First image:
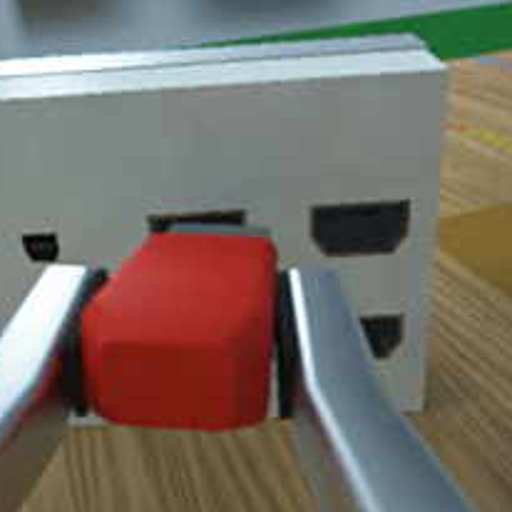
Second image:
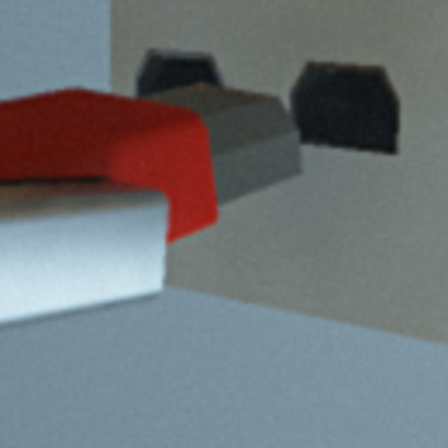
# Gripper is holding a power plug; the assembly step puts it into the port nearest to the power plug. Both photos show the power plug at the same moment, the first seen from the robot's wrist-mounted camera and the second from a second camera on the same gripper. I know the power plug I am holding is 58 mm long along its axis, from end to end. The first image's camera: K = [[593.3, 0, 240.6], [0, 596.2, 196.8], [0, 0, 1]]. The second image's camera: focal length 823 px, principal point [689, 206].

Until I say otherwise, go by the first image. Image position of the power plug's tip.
[221, 251]

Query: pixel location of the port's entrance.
[198, 239]

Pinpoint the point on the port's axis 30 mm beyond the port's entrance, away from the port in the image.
[187, 314]

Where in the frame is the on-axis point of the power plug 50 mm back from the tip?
[179, 355]

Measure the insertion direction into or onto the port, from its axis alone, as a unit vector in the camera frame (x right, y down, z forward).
[0.01, -0.43, 0.91]

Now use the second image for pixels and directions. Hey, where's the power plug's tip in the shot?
[245, 126]

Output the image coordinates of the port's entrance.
[343, 106]

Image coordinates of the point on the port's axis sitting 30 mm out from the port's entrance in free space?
[179, 96]

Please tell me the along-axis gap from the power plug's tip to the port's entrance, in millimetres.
13.7 mm

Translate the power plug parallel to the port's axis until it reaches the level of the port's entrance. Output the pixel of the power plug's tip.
[312, 127]

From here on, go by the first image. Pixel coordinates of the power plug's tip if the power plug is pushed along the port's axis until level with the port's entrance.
[223, 222]

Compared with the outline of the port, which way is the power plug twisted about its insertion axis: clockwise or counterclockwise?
It's twisted clockwise.

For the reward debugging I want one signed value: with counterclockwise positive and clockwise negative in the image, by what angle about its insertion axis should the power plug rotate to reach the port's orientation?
4.4°

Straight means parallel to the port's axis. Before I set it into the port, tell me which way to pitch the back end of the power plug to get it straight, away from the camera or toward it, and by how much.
Away from the camera by 13.4°

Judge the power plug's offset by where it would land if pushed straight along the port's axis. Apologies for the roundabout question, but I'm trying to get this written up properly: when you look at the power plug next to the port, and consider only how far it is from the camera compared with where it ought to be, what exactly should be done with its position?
Move it farther from the camera

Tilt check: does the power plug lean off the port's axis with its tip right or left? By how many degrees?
right, 5.9°

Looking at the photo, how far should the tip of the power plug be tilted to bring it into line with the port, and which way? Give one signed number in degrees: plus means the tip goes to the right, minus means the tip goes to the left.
-5.9°
